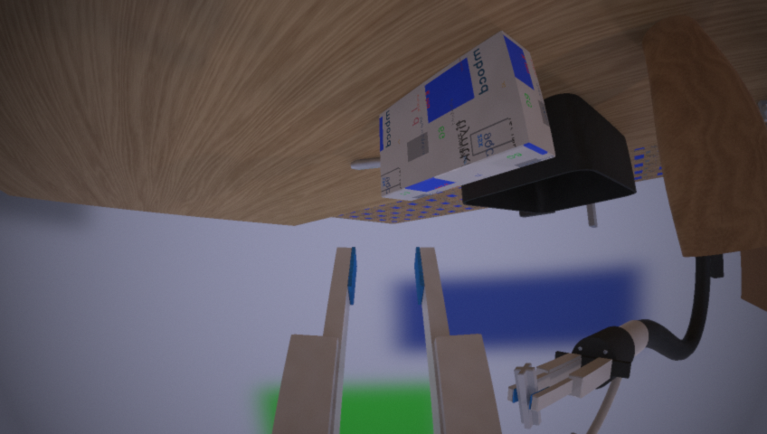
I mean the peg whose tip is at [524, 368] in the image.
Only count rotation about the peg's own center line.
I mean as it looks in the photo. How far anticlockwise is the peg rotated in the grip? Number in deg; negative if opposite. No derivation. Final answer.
+18
